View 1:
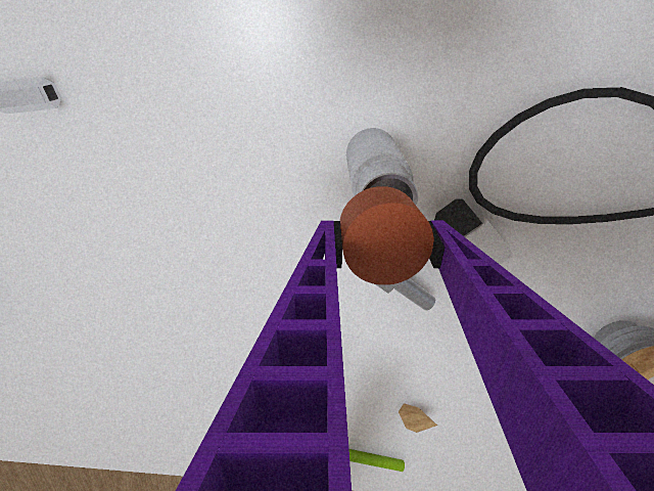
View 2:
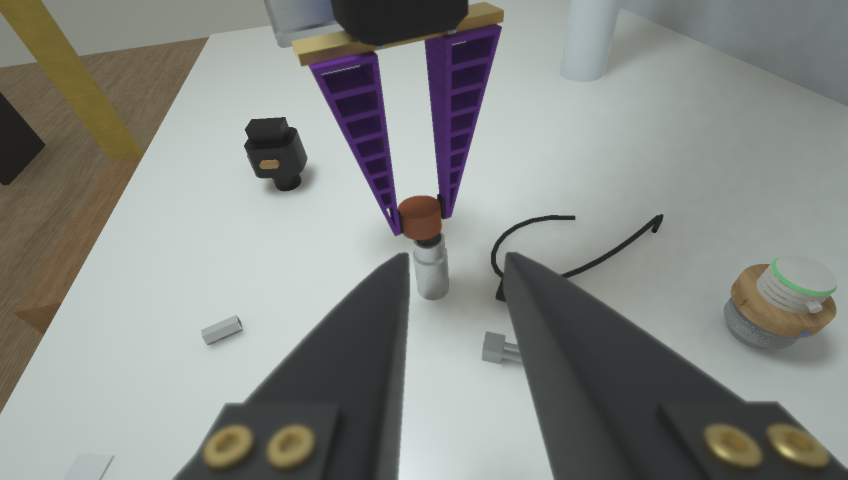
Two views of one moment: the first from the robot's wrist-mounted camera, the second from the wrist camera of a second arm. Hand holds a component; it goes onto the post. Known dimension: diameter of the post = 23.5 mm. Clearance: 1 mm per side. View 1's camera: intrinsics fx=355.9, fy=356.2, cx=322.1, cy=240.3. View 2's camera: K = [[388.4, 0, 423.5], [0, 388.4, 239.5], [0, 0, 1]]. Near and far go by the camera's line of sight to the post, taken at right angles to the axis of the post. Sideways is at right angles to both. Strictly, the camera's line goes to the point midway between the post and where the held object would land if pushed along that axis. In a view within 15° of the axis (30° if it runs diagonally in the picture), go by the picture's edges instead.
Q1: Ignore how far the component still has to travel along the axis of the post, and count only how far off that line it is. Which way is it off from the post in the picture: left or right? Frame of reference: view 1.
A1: Left

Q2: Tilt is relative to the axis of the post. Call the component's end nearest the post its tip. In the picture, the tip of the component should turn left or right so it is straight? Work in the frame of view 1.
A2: right

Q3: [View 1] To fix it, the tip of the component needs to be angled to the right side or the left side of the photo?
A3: It needs to be angled to the right side.

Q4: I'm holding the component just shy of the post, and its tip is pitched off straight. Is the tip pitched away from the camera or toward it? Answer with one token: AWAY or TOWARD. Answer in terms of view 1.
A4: AWAY

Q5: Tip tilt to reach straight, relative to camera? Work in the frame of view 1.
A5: 5.7° toward the camera.
